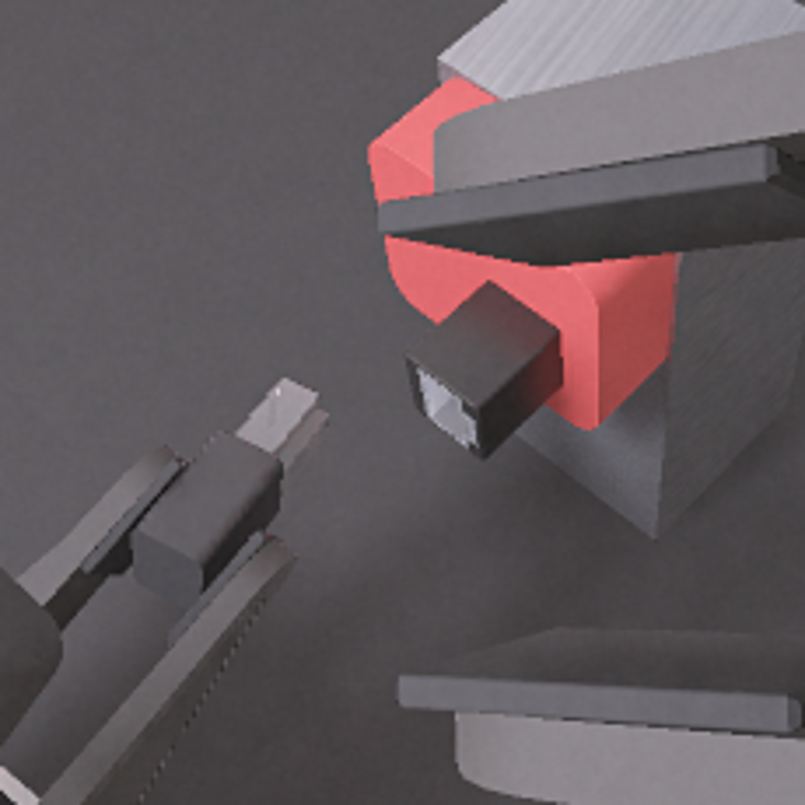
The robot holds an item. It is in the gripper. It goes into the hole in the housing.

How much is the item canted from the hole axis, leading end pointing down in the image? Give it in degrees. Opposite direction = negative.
-8

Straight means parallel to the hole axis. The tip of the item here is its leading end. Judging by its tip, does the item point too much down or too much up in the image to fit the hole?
up

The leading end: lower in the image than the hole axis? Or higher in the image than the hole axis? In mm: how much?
15.3 mm higher

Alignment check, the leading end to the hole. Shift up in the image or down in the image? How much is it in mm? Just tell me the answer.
15.3 mm down

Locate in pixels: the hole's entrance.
[443, 409]

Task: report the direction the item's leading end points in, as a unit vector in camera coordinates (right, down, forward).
[0.45, -0.65, 0.61]

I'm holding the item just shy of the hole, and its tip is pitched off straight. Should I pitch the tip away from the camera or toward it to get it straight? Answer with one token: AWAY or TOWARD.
TOWARD

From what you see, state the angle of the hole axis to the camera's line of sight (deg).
71

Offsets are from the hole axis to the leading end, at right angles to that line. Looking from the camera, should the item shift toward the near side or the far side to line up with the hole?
Near side

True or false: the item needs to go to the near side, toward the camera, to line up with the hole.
True

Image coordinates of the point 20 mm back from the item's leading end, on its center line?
[232, 492]
